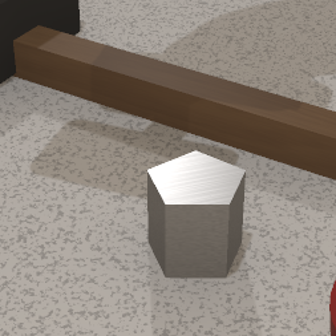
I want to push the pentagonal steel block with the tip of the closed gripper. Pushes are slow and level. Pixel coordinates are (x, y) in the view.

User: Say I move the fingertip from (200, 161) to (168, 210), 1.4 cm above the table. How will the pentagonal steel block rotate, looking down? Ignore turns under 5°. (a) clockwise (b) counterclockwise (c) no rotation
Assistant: b
